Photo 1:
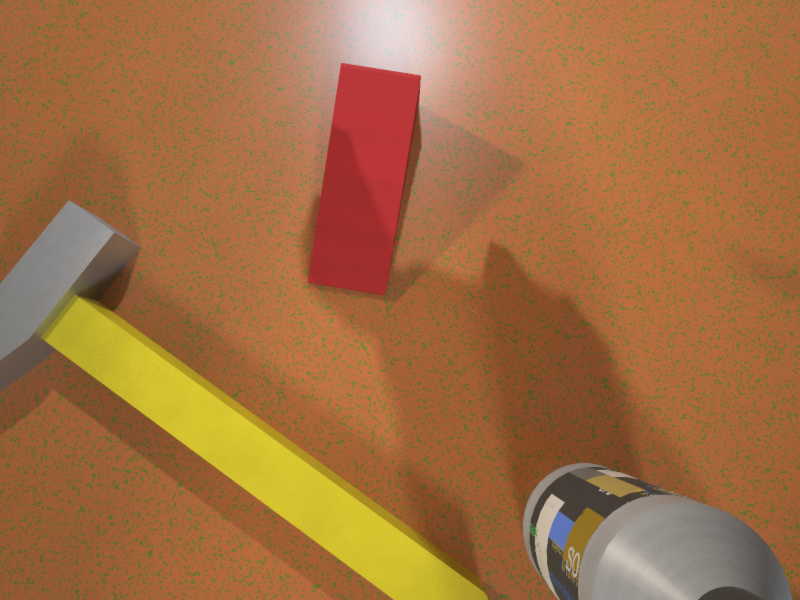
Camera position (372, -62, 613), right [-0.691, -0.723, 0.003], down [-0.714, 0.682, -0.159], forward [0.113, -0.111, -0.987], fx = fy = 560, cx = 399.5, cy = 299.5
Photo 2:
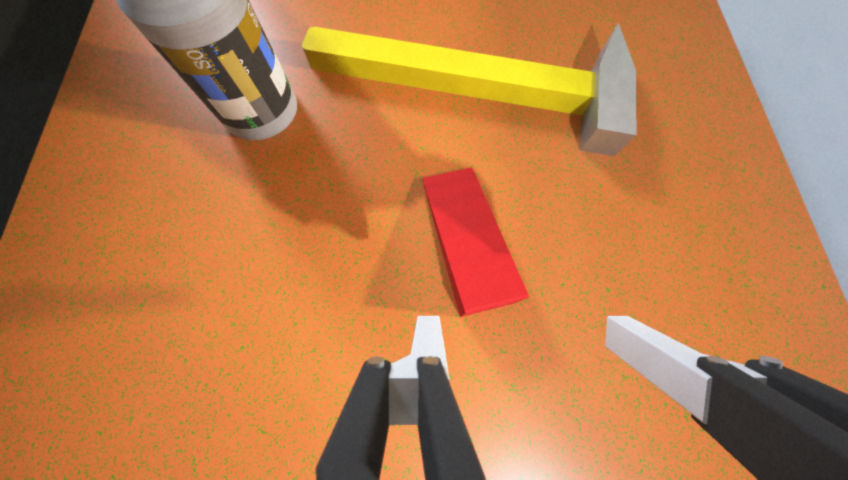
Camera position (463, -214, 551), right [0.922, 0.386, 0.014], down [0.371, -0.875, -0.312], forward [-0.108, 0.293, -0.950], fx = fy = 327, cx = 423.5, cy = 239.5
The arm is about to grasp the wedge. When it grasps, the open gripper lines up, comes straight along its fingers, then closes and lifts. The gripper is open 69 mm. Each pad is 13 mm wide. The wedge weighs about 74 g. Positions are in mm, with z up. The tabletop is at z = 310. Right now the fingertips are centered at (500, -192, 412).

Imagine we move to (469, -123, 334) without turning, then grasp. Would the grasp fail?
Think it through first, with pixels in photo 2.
Open fingertips: (428, 226) and (525, 226)
Their height above the table: 24 mm
Way in: clear.
Between the pads: nothing. They close 2 mm short of it.
Answer: Yes
